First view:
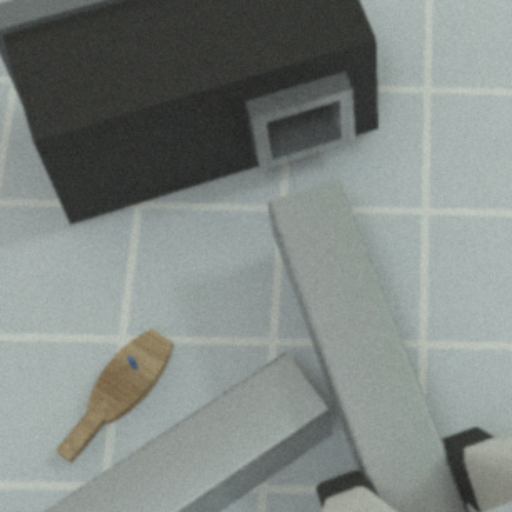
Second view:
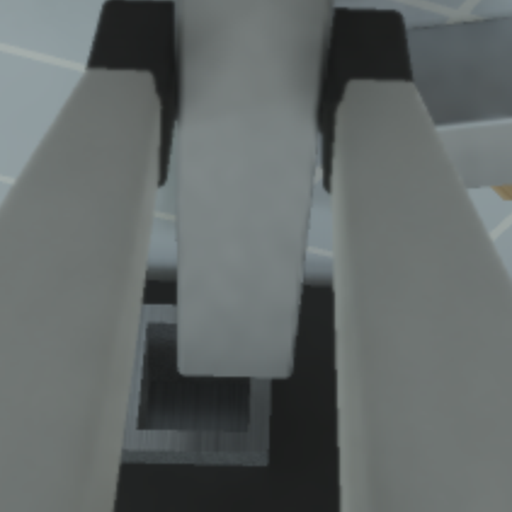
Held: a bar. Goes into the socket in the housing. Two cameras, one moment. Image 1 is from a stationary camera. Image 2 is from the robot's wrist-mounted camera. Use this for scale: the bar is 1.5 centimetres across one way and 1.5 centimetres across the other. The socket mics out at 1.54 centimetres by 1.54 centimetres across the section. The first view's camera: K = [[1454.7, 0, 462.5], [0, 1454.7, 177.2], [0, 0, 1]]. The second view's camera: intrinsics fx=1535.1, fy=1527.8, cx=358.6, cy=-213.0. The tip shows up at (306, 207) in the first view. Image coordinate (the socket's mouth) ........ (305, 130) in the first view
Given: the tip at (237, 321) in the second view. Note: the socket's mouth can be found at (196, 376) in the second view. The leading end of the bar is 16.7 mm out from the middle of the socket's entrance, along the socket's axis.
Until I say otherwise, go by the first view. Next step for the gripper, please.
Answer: Shift the bar 0.5 cm right. Then guide it straight in.
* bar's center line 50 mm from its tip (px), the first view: (391, 434)
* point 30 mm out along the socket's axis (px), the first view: (353, 255)
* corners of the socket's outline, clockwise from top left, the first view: (266, 122), (339, 100), (342, 138), (272, 160)
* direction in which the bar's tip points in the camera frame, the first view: [-0.36, -0.83, 0.43]
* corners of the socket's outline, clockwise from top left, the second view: (146, 322), (253, 325), (249, 432), (136, 429)
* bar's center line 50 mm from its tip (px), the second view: (248, 116)
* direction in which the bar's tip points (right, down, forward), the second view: [-0.08, 0.70, 0.71]
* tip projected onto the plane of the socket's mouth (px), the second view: (235, 375)
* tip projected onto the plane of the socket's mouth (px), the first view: (280, 139)
